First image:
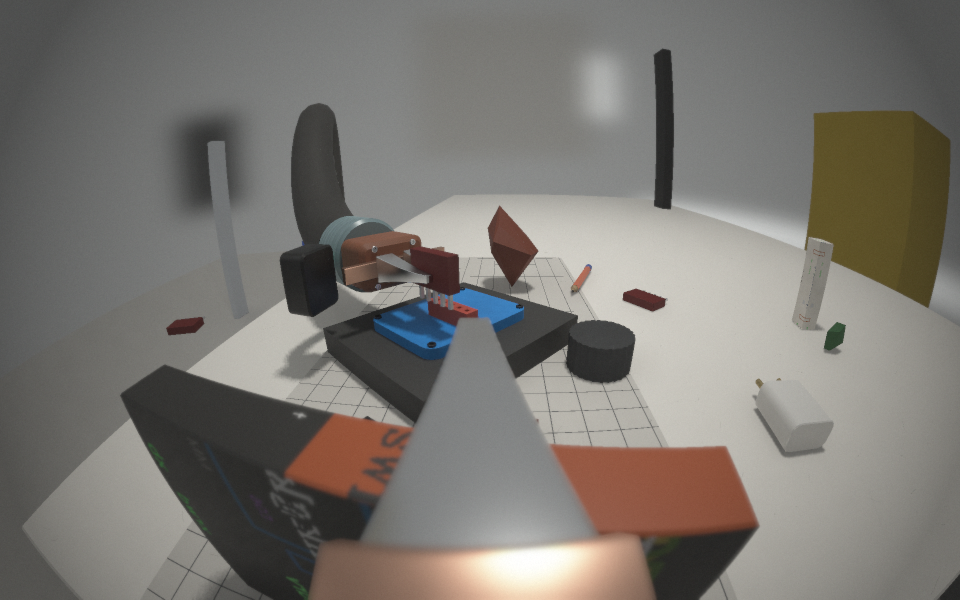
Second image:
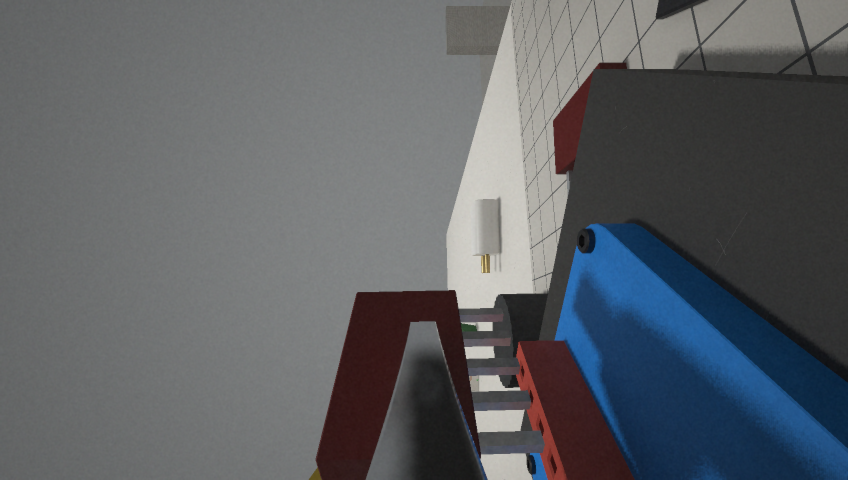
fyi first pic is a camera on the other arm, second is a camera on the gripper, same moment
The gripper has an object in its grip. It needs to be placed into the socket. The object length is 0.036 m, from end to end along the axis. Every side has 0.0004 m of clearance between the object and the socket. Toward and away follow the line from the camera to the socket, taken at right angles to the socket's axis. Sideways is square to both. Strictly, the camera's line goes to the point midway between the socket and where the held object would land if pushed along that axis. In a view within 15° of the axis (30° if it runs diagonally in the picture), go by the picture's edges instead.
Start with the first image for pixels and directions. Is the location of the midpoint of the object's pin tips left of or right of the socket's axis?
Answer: Left

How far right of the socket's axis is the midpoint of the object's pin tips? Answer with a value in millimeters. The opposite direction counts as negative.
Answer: -11

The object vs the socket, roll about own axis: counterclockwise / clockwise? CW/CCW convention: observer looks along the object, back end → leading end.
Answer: Clockwise

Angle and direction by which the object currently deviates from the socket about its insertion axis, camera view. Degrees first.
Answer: 2° clockwise

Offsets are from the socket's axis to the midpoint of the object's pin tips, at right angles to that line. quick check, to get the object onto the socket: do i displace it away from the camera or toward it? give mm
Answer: away from the camera, 12 mm

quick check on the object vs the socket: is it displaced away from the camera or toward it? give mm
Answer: toward the camera, 12 mm

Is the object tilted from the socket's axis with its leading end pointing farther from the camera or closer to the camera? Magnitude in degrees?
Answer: Closer, 1°
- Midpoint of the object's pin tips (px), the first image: (435, 303)
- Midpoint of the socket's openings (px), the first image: (451, 304)
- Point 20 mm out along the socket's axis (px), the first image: (450, 277)
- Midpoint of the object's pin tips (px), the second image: (518, 366)
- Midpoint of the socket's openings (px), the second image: (539, 427)
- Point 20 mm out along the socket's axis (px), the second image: (450, 428)
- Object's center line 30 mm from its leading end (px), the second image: (374, 369)
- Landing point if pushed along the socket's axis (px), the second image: (547, 365)
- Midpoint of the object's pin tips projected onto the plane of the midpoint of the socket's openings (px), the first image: (436, 311)

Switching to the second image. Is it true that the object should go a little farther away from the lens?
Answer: Yes
